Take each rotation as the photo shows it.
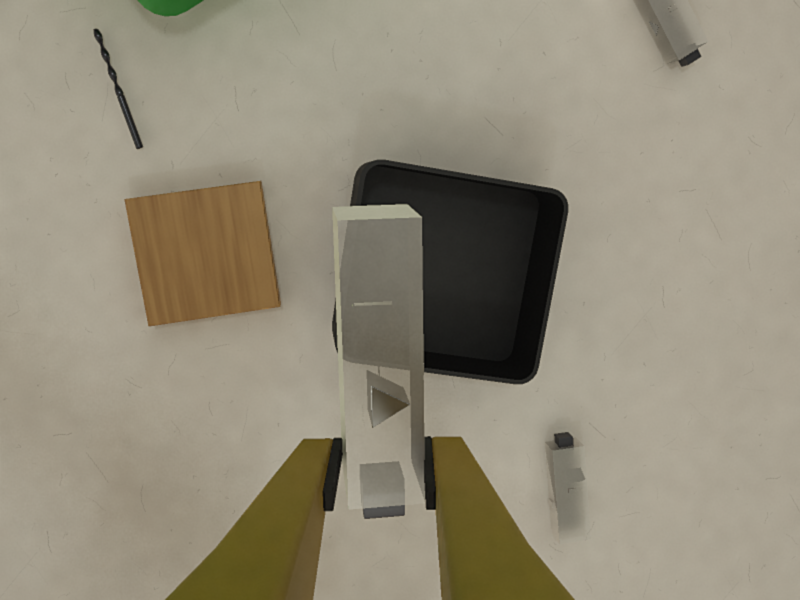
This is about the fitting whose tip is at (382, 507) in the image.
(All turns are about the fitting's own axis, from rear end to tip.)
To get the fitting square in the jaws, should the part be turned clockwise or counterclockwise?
clockwise
